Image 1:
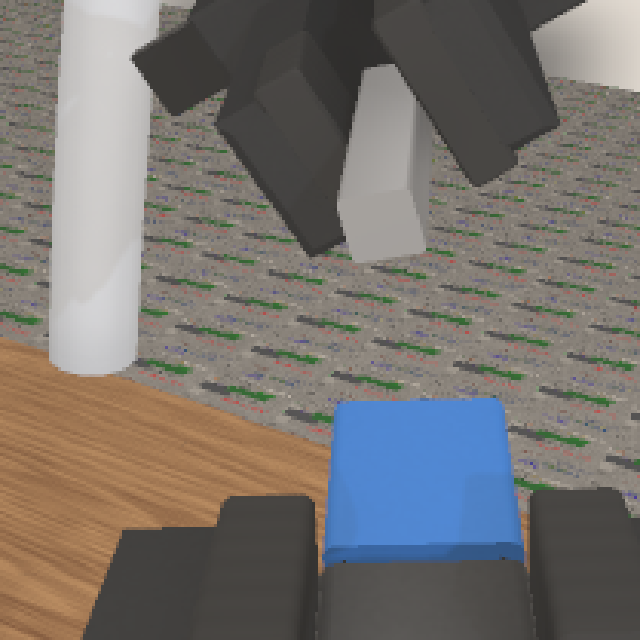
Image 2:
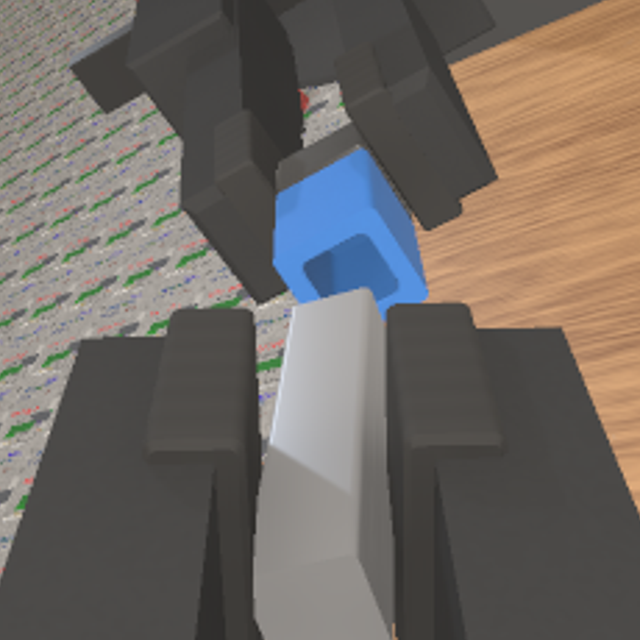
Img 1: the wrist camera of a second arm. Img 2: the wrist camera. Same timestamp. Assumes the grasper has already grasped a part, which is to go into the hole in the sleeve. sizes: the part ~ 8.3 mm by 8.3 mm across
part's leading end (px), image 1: [381, 226]
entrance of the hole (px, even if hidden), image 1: [420, 469]
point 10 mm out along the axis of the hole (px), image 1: [418, 401]
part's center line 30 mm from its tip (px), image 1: [397, 105]
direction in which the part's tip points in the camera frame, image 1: [-0.07, 0.46, -0.88]
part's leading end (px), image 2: [343, 333]
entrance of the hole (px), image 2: [351, 278]
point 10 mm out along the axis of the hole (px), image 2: [355, 323]
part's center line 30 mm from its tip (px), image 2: [322, 567]
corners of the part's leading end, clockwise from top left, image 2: [289, 307], [369, 285], [396, 359], [317, 379]
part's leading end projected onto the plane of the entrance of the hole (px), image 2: [334, 203]
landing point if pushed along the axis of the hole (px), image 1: [377, 375]
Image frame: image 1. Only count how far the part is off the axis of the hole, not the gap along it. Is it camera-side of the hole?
Yes.
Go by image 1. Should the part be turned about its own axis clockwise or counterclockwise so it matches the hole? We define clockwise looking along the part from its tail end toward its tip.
counterclockwise
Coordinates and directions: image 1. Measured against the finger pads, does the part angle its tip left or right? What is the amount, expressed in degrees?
left, 5°
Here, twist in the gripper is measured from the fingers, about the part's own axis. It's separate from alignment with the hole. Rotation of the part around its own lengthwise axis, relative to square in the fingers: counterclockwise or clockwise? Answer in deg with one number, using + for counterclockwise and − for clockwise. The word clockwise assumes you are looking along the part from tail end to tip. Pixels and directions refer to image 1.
18
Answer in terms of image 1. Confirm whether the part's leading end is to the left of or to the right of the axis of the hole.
left
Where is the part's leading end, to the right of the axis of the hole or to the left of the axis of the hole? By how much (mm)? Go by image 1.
left, 3.7 mm
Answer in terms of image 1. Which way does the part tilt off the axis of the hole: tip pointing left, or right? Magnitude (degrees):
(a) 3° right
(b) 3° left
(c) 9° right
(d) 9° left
b
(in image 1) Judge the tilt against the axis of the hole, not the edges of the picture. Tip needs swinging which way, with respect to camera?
Toward the camera.
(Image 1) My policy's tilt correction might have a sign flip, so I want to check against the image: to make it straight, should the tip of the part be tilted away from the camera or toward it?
The tip should be tilted toward the camera.
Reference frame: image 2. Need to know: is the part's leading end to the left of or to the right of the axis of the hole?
left
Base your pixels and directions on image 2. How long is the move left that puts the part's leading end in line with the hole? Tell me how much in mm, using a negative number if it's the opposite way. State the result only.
-1.4
